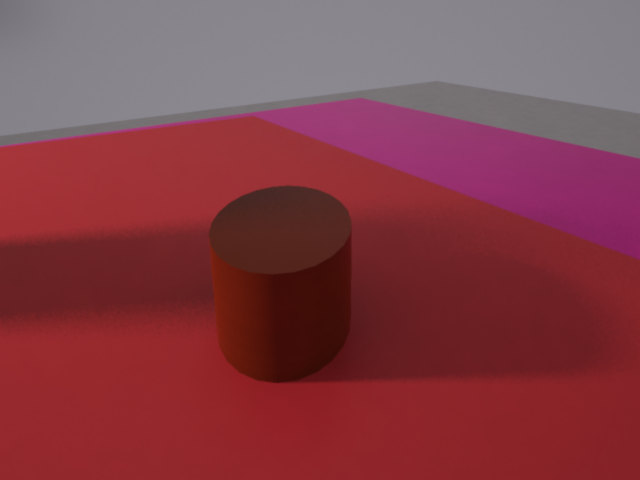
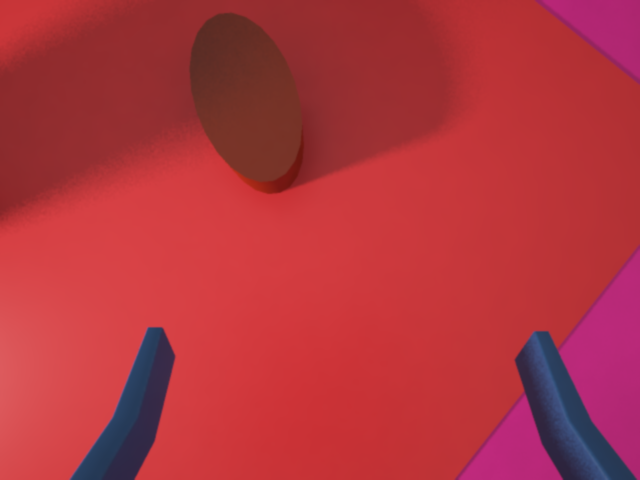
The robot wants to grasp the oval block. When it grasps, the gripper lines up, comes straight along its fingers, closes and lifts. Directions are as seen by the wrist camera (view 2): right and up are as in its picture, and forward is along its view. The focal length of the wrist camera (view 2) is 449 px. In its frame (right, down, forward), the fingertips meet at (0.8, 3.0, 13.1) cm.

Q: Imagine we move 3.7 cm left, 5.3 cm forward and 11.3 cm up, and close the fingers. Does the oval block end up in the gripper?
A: No
